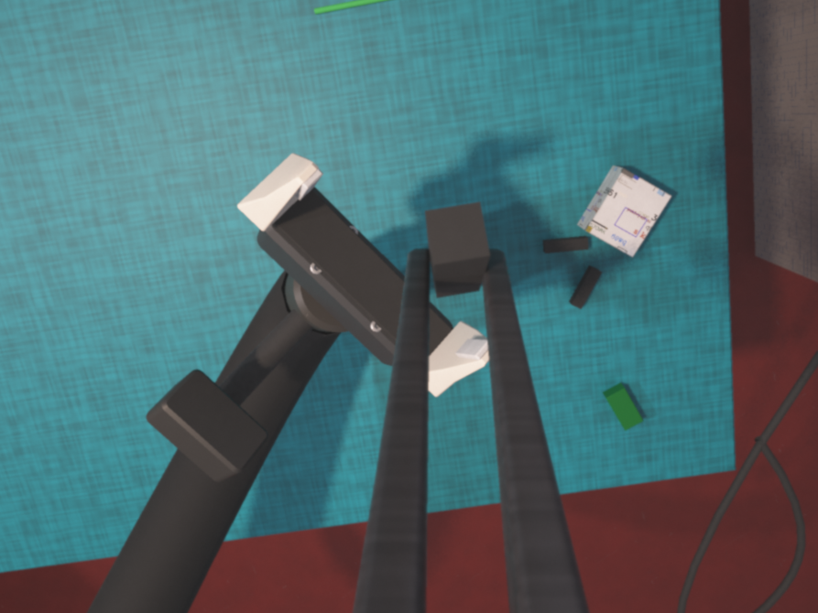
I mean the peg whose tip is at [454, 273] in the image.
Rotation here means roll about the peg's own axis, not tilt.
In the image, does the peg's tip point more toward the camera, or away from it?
away
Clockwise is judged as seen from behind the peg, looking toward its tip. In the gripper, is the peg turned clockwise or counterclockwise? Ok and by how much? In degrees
9° counterclockwise
